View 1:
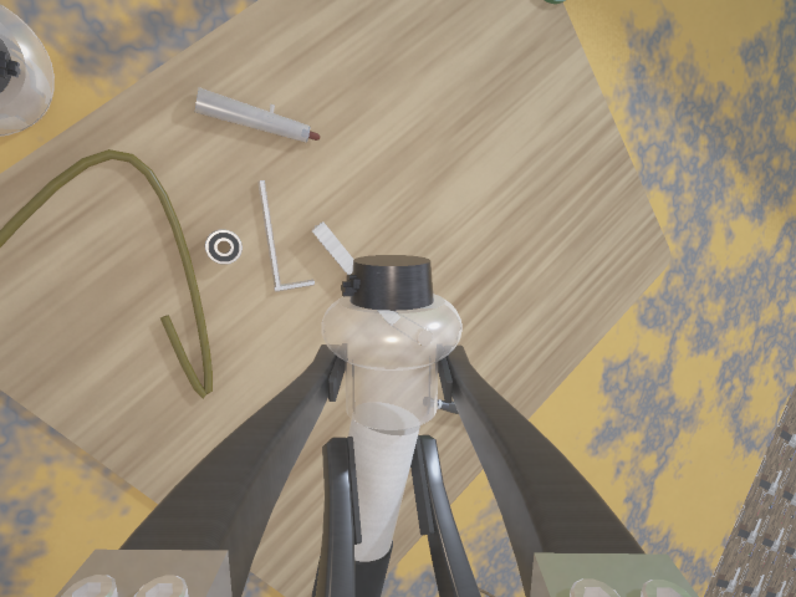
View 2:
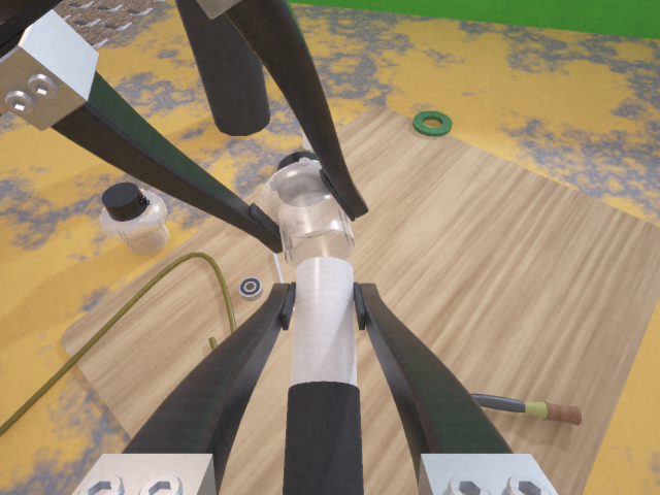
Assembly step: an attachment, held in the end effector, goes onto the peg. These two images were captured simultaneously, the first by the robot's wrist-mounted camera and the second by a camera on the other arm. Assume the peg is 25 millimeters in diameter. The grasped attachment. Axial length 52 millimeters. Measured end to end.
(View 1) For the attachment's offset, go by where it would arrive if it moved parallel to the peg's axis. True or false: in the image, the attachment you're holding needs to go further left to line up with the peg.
True
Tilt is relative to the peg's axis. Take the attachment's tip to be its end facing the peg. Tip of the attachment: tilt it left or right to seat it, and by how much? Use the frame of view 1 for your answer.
Left by 12°
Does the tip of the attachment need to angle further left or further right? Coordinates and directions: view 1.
Further left
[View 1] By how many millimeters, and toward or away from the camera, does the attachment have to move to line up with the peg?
5.5 mm away from the camera.
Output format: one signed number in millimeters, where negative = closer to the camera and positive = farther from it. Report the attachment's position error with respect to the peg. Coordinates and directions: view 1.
-5.5
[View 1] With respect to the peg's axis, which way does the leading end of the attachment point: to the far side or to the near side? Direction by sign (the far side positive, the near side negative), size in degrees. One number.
4
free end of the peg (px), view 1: [386, 417]
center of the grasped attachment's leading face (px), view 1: [391, 407]
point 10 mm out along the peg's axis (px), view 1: [392, 392]
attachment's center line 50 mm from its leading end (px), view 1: [392, 266]
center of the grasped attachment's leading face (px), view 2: [320, 251]
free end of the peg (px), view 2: [324, 270]
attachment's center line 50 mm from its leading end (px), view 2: [301, 173]
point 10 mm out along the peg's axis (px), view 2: [324, 251]
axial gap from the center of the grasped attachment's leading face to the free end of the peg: 6.8 mm
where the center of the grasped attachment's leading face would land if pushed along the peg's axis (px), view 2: [320, 265]
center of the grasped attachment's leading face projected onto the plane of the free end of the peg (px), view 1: [387, 425]
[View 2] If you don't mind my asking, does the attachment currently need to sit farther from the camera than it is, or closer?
farther
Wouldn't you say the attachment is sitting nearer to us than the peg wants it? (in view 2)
Yes
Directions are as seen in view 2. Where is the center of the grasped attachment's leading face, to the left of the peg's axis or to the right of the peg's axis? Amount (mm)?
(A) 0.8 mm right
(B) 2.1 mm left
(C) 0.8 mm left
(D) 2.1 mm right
B
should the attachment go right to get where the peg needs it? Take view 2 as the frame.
yes
